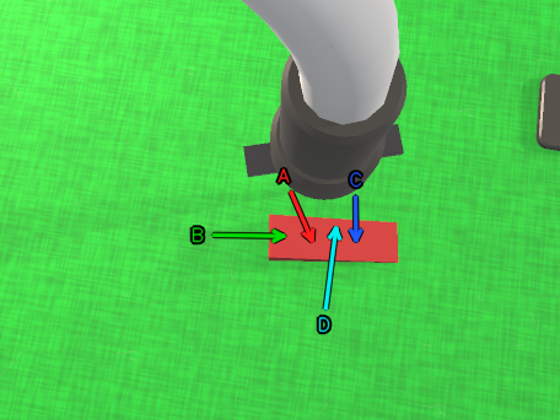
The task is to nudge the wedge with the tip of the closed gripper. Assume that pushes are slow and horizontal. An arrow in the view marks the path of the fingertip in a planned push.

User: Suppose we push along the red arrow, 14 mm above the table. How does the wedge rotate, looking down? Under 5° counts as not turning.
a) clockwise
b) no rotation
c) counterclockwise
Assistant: c
